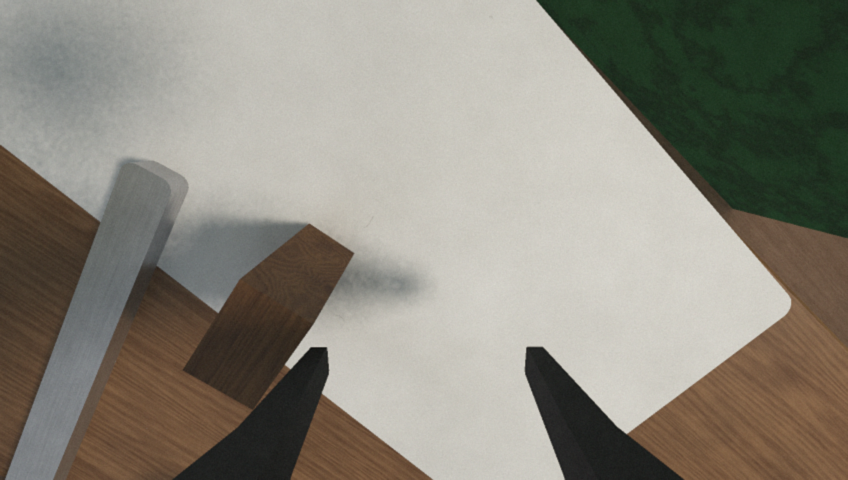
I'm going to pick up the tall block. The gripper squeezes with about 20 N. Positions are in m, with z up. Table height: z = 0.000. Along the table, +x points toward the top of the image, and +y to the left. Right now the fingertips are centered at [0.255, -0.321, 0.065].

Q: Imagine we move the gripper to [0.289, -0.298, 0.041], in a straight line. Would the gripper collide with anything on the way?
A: Yes.

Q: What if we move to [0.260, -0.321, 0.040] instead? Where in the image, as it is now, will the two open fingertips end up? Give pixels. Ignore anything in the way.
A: [341, 316] and [513, 316]

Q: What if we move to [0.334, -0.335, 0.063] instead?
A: [358, 145] and [584, 144]
